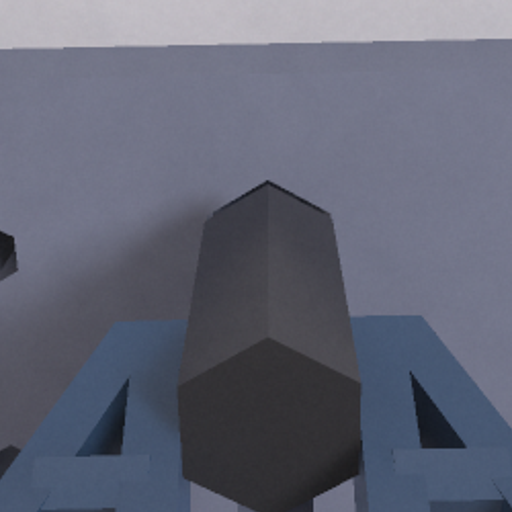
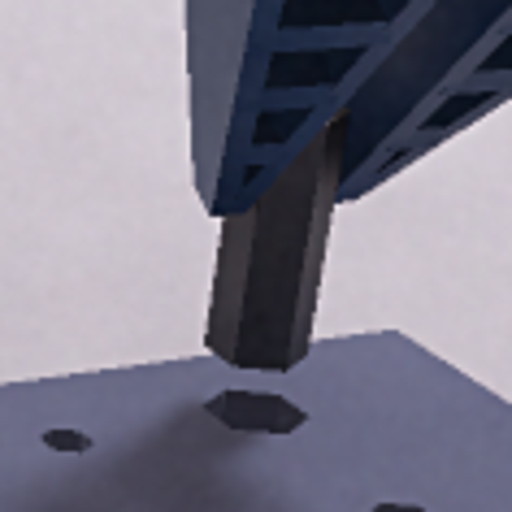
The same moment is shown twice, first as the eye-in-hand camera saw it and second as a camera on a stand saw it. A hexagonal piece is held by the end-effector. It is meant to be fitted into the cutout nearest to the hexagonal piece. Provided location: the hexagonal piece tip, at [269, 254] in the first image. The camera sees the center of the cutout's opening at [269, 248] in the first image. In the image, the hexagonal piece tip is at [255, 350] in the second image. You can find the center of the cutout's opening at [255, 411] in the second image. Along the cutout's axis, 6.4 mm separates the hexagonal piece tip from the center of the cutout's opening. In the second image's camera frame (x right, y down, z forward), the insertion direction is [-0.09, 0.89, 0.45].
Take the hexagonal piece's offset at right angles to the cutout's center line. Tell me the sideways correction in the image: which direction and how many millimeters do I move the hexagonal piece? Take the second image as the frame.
Right, 1 mm

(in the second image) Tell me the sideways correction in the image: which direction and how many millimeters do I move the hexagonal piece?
Right, 1 mm

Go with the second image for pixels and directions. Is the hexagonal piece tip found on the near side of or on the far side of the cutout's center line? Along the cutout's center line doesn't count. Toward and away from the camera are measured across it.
far side

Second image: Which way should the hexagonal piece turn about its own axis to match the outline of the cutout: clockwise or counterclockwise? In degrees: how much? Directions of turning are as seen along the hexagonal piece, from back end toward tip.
0.0 degrees

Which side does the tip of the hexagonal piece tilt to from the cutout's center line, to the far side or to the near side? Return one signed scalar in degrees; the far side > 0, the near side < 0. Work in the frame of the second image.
1.0

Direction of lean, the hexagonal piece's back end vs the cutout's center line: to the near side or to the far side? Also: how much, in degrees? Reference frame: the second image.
1.0 degrees to the near side
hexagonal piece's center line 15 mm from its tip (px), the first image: [269, 335]
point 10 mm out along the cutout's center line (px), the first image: [270, 292]
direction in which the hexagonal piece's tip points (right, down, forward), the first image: [-0.01, -0.42, 0.91]
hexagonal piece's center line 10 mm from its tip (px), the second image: [269, 263]
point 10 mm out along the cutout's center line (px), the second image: [269, 325]
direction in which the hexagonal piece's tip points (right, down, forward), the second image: [-0.09, 0.88, 0.46]
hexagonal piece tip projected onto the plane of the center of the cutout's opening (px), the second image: [246, 405]
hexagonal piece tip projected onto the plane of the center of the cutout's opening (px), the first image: [268, 229]
